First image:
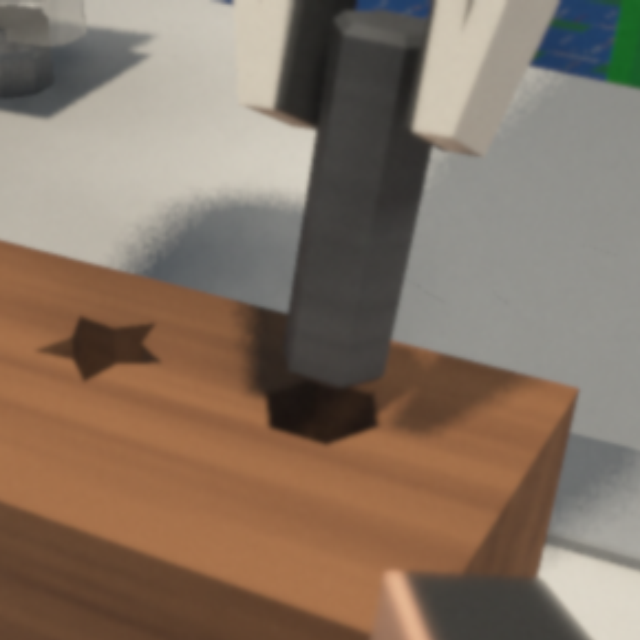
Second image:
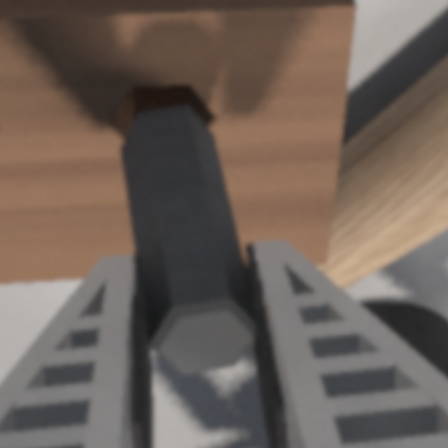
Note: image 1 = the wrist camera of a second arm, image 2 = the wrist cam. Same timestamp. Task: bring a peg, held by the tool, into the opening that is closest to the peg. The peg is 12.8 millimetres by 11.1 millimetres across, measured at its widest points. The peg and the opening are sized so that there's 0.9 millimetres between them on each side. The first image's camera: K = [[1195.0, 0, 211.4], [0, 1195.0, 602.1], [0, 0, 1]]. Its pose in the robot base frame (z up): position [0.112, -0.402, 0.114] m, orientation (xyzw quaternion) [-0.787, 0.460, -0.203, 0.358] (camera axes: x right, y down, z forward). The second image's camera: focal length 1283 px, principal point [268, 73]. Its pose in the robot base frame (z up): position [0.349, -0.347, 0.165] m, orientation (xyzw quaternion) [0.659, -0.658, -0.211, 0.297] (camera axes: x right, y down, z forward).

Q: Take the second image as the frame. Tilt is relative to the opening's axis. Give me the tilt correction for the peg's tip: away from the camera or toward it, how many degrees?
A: Toward the camera, 7°
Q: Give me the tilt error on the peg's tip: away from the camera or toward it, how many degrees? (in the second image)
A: Away from the camera, 7°
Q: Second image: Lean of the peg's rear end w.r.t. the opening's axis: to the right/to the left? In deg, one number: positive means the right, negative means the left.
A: 4
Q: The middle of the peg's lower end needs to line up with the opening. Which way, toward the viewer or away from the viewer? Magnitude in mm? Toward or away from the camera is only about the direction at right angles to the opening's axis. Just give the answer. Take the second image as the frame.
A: 2 mm away
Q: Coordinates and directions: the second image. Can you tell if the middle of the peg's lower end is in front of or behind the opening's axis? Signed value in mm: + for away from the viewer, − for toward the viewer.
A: -2
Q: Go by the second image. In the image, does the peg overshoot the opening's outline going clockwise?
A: No.
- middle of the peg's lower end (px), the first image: [331, 368]
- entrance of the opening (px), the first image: [321, 408]
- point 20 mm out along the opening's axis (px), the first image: [330, 250]
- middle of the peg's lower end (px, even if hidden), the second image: [166, 137]
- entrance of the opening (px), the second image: [162, 121]
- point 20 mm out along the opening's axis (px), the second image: [170, 230]
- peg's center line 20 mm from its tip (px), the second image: [185, 237]
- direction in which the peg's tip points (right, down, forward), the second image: [-0.18, -0.57, 0.80]
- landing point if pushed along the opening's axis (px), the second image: [164, 112]
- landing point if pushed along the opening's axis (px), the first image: [329, 403]
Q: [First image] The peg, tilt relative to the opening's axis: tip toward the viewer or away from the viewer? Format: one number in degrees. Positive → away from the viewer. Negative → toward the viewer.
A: -5
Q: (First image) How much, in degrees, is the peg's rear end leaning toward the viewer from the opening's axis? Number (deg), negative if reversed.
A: -5
